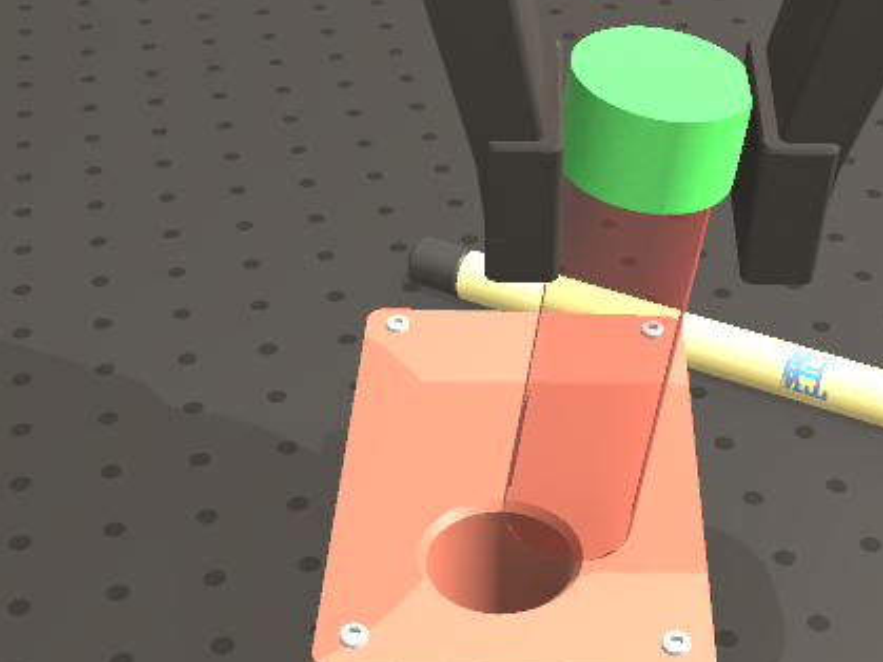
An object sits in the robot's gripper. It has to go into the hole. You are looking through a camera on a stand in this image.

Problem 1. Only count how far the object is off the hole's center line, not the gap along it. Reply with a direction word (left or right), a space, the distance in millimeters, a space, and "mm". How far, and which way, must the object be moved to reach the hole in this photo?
left 9.7 mm

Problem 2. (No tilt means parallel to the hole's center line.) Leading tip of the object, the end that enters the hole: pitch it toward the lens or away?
Toward the lens

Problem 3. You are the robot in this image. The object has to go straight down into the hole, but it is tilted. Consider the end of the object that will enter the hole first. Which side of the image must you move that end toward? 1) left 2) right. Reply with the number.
2

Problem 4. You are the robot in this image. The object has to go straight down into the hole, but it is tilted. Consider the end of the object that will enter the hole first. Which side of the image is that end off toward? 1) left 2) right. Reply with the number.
1

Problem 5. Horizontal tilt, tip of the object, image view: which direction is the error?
Left

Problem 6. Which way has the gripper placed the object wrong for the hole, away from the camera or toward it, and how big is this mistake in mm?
Away from the camera, 4.0 mm.

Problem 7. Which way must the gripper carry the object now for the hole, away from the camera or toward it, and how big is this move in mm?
Toward the camera, 4.0 mm.
